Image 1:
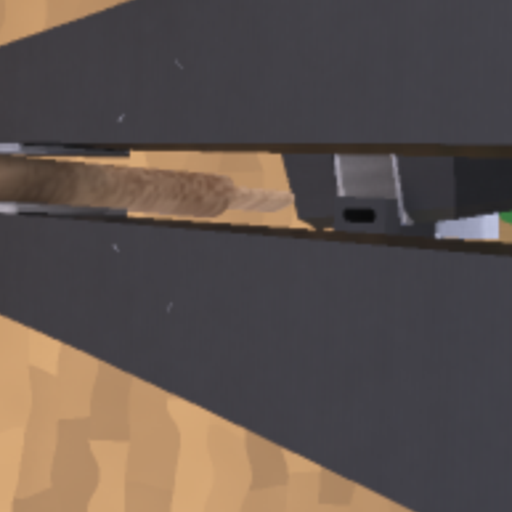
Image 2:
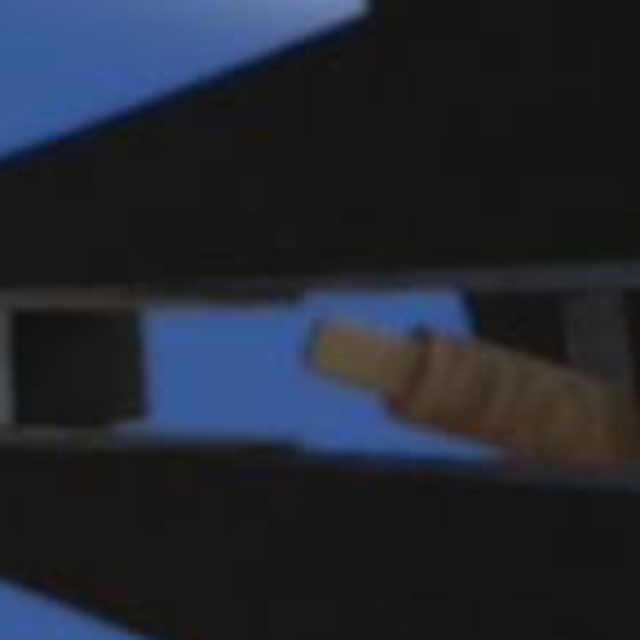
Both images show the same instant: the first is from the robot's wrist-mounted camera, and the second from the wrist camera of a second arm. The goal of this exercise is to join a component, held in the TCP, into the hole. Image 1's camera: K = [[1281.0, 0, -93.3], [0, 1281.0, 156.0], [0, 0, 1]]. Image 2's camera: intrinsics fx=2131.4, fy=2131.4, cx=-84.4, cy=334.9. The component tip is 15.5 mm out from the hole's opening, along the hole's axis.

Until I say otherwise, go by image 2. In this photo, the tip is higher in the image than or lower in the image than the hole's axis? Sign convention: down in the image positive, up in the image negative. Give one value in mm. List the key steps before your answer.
Tip at (311, 340), hole at (127, 367)
Gap along the axis ≈ 15.5 mm
Pushed straight in, it lands at (135, 339)
Its miss has a component of 27.8 px up in the image
Scale that way ≈ 14.48 px/mm
Offset = 27.8 / 14.48 = 1.9 mm
Answer: -1.9

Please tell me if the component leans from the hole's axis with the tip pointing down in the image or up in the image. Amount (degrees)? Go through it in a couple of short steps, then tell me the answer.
Tip at (311, 340)
30 mm back along its center line: (614, 437)
If it were straight, that would be at (607, 341)
The difference has a component of 95.4 px down in the image
At about 12.69 px/mm, that's 95.4 / 12.69 = 7.5 mm
Its tail end leans asin(7.5 / 30) = 14° that way, so its tip points up in the image
Answer: Up, 14°

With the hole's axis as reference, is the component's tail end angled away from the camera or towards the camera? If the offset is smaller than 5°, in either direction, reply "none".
none

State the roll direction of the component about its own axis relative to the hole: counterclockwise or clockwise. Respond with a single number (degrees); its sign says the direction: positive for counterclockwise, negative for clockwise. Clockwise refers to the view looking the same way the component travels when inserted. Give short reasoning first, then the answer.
Across its tip, its midline runs from (302, 365) to (319, 315)
Matched to the hole, that would run from (307, 365) to (314, 315)
So it's rolled about 20° counterclockwise
Answer: 20
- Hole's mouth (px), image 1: (359, 215)
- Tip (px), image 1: (284, 202)
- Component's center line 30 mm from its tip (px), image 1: (47, 182)
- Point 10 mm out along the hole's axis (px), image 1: (304, 213)
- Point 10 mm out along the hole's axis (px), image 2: (242, 367)
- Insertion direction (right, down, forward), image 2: [-0.87, 0.00, -0.49]
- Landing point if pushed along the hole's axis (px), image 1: (371, 206)

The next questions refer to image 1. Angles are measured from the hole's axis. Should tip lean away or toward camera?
away

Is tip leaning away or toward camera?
toward
